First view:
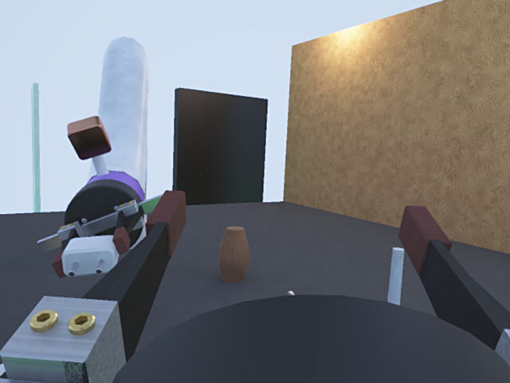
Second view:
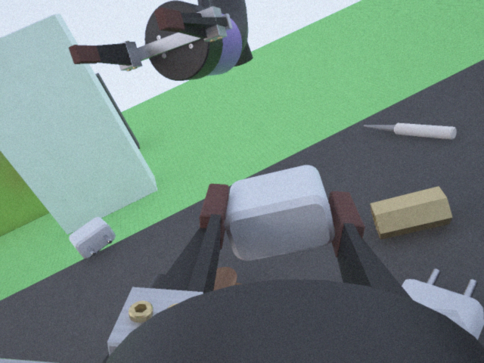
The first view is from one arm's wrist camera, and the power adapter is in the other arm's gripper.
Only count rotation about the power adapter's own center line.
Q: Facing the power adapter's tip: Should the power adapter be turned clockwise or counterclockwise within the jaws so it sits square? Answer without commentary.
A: Counterclockwise
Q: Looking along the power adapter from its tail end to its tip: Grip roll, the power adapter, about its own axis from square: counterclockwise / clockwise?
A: Counterclockwise
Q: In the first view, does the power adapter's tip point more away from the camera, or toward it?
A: Toward
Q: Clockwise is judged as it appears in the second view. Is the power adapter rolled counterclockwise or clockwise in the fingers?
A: Counterclockwise
